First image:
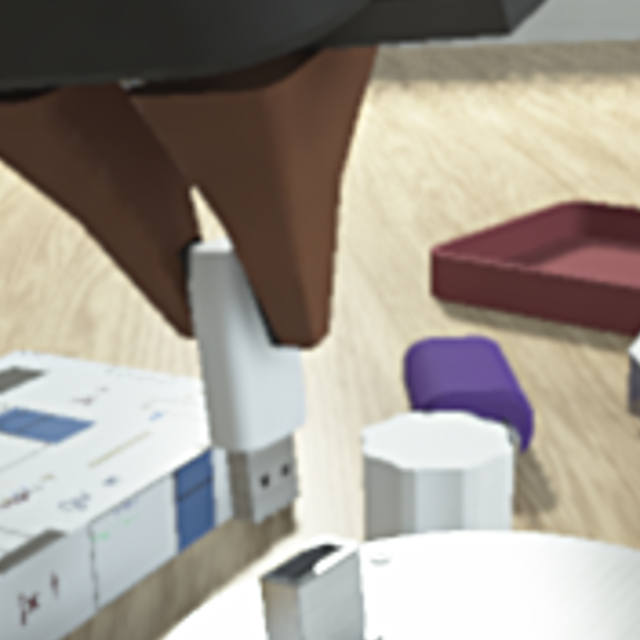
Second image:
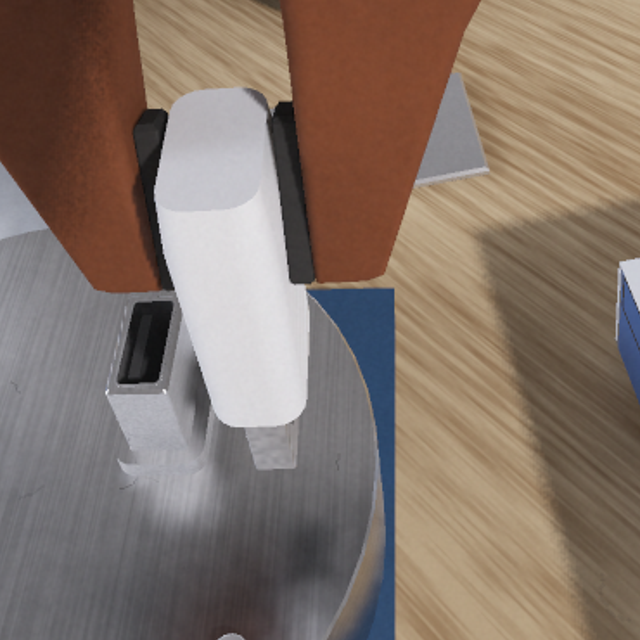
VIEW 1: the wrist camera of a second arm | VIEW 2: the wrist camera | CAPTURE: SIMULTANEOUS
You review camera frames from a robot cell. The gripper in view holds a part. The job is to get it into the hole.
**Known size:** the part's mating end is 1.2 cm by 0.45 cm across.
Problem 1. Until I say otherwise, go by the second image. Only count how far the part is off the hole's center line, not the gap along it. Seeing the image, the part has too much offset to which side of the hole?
The right

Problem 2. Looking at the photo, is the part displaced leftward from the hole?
No

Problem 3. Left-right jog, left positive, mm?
12 mm

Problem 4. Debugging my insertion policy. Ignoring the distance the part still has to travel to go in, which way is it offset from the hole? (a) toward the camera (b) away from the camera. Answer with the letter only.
a

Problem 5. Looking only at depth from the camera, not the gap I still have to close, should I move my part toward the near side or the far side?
Toward the far side.

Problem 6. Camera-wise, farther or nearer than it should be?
Nearer
